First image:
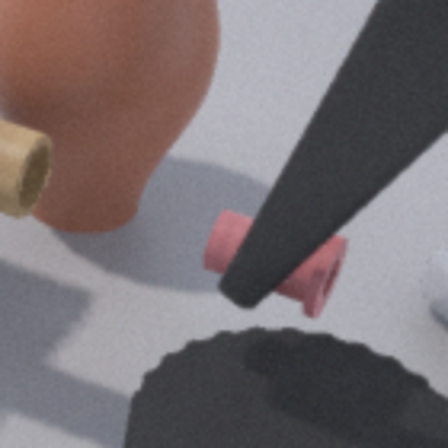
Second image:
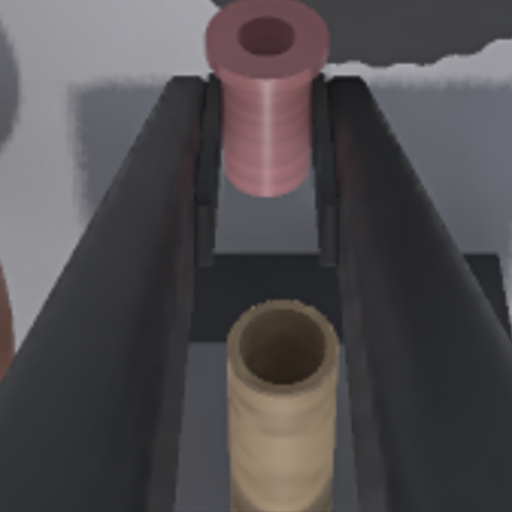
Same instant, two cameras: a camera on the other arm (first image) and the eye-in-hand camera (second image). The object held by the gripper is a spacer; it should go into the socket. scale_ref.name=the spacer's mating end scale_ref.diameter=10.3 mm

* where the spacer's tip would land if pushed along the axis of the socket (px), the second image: (266, 335)
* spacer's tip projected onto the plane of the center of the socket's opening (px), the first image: (39, 179)
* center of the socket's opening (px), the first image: (34, 178)
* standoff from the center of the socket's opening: 32.9 mm
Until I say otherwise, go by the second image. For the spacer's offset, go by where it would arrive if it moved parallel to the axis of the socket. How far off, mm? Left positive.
2.2 mm
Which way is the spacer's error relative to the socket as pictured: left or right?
Left
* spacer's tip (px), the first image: (215, 239)
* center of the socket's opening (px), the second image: (282, 345)
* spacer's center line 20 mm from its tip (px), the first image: (329, 278)
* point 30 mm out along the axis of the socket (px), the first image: (196, 233)
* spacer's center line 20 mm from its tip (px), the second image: (266, 37)
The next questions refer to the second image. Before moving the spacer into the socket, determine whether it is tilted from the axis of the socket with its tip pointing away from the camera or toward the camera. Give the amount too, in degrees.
0 degrees
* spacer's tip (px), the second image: (266, 163)
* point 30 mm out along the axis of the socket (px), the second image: (284, 189)
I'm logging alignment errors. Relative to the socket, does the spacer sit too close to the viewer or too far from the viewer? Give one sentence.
It sits too far from the viewer.
